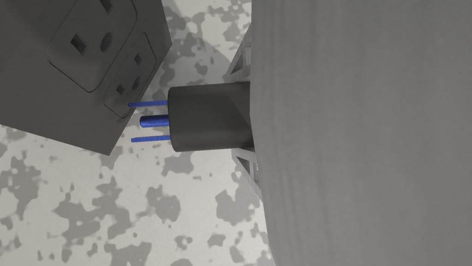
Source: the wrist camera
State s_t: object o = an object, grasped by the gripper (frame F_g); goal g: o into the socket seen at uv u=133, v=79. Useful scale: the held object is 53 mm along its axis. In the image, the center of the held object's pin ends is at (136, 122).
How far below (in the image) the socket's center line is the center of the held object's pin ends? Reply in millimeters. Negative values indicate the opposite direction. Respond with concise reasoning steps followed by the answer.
Tip at (136, 122), socket at (133, 79)
Gap along the axis ≈ 7.9 mm
Pushed straight in, it lands at (117, 113)
Its miss has a component of 37.2 px down in the image
Scale that way ≈ 2.63 px/mm
Offset = 37.2 / 2.63 = 14.1 mm
Answer: 14.1

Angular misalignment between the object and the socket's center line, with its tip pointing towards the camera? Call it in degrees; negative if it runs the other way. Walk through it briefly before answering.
If it were straight, the object would be seen about 74° from end-on
It's seen about 72° from end-on
Its rear end leans 74 - 72 = 2° closer to the camera, so its tip points farther from the camera
Answer: -2

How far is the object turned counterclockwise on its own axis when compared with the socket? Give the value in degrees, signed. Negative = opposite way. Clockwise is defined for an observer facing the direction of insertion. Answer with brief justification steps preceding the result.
Across its tip, its midline runs from (134, 103) to (138, 140)
Matched to the socket, that would run from (136, 104) to (136, 140)
So it's rolled about 14° counterclockwise
Answer: 14

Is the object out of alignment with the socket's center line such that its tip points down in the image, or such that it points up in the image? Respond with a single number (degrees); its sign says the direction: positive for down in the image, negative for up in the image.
30
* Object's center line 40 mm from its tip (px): (240, 115)
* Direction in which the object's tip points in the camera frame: [-1.00, 0.07, 0.01]
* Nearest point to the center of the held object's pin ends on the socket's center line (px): (151, 88)
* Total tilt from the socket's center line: 30°
